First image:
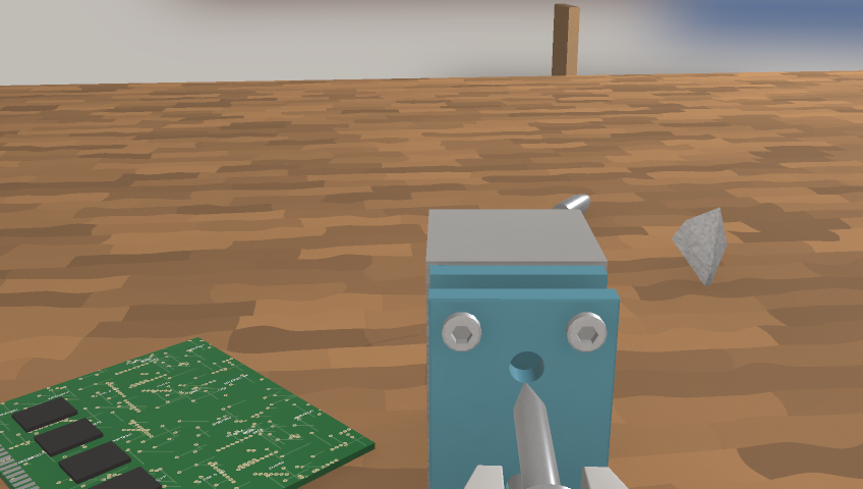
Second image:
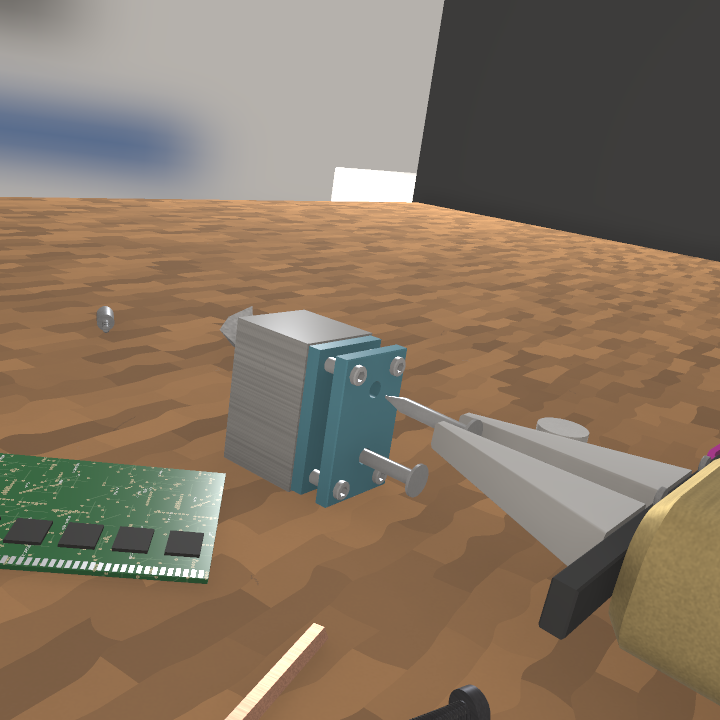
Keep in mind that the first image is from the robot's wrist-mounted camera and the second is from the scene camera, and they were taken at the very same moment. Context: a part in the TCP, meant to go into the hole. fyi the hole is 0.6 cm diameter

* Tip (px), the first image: (525, 385)
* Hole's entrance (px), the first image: (526, 367)
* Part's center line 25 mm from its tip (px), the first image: (540, 480)
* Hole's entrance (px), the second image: (375, 389)
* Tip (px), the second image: (385, 396)
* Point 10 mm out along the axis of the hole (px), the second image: (399, 399)
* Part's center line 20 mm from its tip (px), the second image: (434, 419)
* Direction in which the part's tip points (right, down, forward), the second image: [-0.75, -0.33, 0.57]
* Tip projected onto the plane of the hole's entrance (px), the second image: (373, 391)
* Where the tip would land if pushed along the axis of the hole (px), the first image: (522, 370)
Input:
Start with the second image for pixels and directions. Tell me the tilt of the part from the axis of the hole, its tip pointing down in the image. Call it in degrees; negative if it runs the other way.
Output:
-2.7
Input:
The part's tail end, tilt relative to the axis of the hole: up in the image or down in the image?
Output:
Down
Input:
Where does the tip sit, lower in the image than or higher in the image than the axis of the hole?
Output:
Lower
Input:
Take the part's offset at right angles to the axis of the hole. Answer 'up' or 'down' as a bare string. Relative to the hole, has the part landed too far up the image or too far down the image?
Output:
down
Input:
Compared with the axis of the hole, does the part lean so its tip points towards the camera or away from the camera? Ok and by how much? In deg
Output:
Towards, 0.7°
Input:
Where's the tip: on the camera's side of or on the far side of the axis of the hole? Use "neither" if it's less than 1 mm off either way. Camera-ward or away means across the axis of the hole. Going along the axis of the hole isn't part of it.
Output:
neither
